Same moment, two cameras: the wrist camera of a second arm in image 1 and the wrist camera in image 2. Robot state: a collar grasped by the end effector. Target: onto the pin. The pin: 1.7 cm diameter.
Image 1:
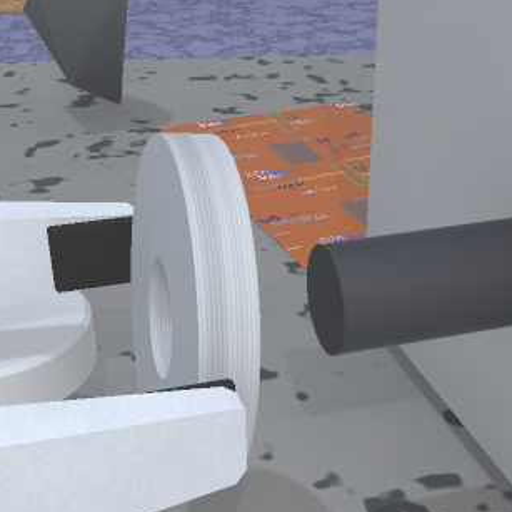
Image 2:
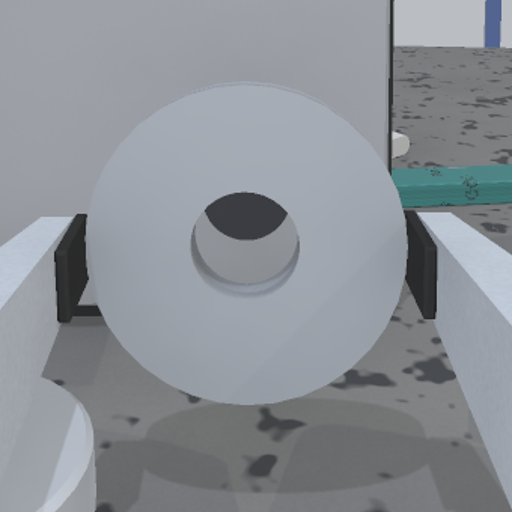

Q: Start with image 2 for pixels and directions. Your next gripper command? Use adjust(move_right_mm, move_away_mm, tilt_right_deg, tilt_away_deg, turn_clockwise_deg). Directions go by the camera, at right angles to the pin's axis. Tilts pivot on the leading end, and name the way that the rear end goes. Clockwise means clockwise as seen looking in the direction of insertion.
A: adjust(0.2, 0.0, 2, 6, 0)
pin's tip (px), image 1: (324, 300)
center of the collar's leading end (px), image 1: (213, 316)
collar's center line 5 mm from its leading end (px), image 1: (180, 318)
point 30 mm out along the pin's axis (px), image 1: (131, 330)
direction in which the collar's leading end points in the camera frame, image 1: [0.96, -0.07, 0.28]
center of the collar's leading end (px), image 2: (246, 232)
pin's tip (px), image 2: (246, 198)
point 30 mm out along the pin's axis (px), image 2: (247, 263)
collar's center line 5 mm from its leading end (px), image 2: (245, 240)
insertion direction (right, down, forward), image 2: [0.01, -0.15, 0.99]
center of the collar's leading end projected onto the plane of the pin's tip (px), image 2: (245, 198)
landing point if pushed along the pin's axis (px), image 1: (324, 300)
